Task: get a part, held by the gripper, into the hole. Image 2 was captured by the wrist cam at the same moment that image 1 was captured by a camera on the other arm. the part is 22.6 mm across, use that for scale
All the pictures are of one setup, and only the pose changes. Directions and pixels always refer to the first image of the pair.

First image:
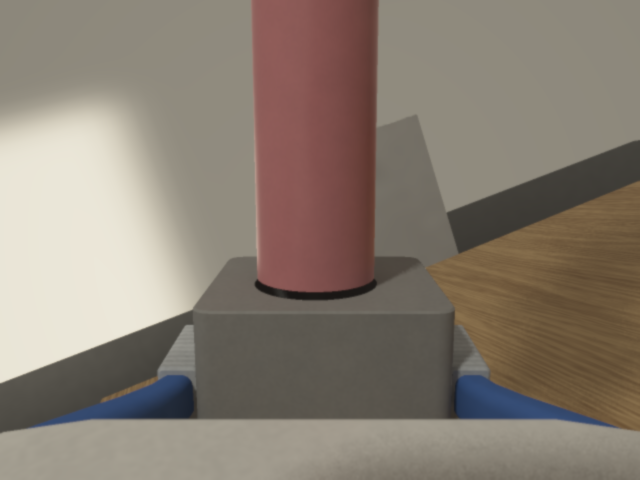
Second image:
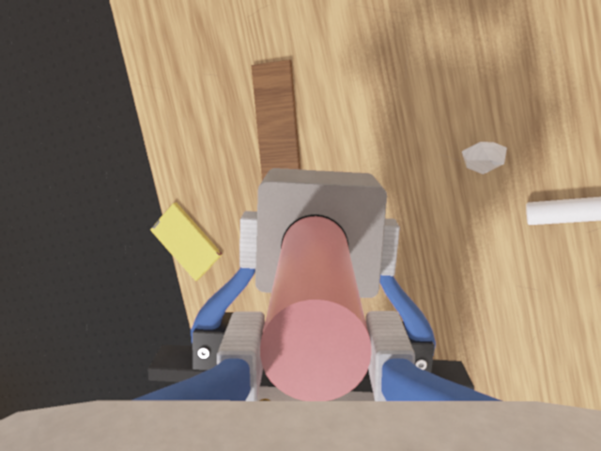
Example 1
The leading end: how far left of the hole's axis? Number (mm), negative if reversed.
0.0

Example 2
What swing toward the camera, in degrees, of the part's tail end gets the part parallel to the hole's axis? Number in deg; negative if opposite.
0

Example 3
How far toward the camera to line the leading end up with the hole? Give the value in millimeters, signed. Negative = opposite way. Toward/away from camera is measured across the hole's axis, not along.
0.0

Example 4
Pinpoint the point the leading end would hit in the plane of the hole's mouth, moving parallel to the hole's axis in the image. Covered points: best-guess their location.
(315, 282)

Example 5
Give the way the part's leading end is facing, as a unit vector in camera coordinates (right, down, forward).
[0.00, 0.98, 0.18]

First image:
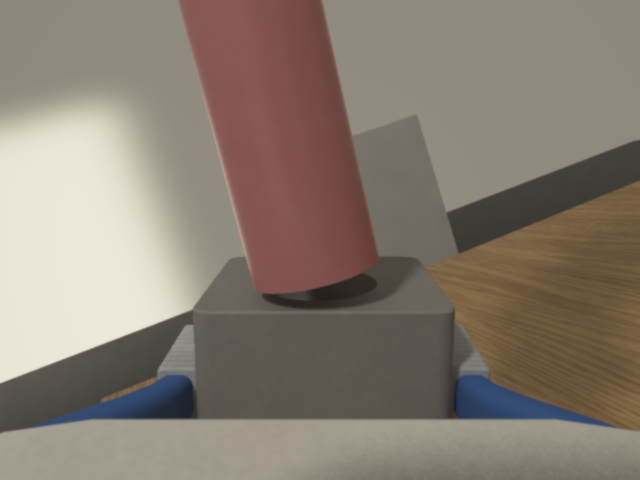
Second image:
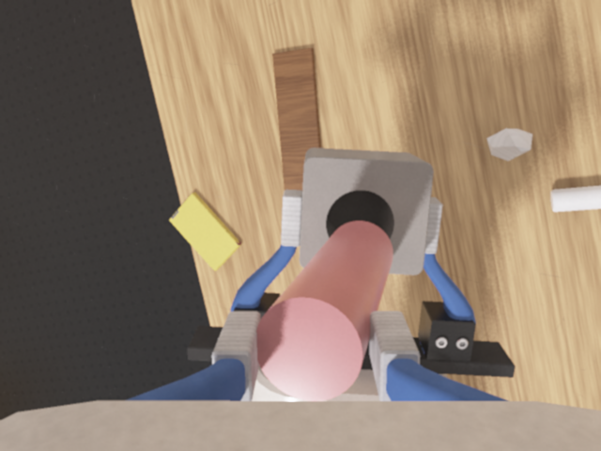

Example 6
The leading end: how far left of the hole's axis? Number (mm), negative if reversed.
-0.1

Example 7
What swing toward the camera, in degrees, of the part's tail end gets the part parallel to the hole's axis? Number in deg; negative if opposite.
0

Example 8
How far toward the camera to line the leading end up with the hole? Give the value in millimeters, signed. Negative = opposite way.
-9.2

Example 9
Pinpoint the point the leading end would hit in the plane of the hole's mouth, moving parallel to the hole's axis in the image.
(316, 296)

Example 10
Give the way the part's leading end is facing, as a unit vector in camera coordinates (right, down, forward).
[0.23, 0.96, 0.17]

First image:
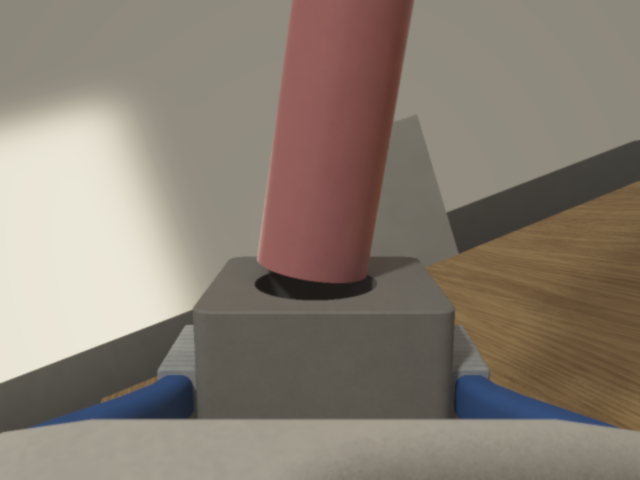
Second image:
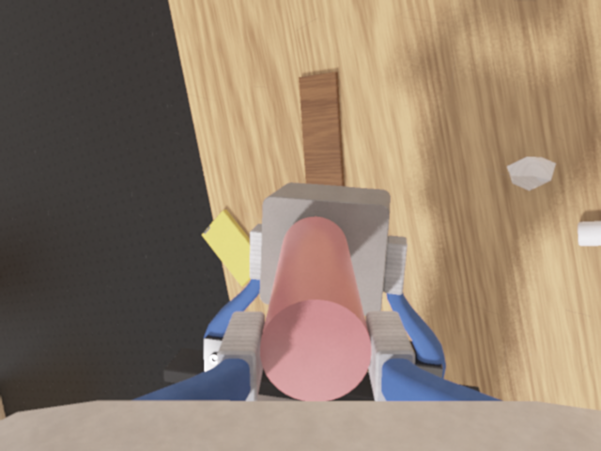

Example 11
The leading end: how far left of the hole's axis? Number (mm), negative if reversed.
0.8

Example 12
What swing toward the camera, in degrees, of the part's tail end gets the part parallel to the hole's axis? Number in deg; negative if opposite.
0

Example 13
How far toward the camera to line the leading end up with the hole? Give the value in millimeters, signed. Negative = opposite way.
5.7

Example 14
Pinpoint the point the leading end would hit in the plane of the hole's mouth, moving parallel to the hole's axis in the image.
(312, 274)

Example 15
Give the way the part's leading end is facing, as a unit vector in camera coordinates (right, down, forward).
[-0.15, 0.97, 0.18]

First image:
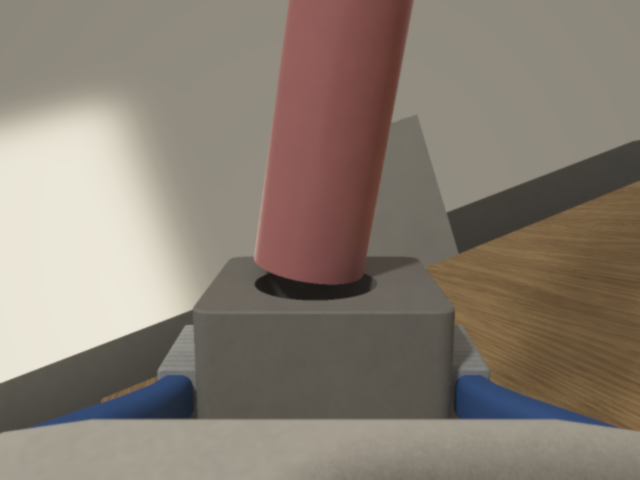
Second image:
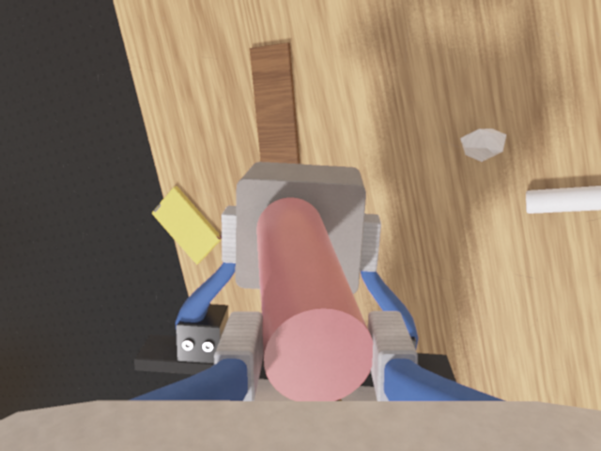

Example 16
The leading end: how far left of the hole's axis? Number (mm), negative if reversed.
1.4

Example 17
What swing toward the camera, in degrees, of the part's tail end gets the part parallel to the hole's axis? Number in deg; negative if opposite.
-3

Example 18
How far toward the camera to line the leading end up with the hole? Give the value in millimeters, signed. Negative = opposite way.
6.1

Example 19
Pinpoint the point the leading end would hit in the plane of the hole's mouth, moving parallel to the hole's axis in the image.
(308, 274)

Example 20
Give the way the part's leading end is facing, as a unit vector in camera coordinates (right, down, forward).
[-0.16, 0.96, 0.23]
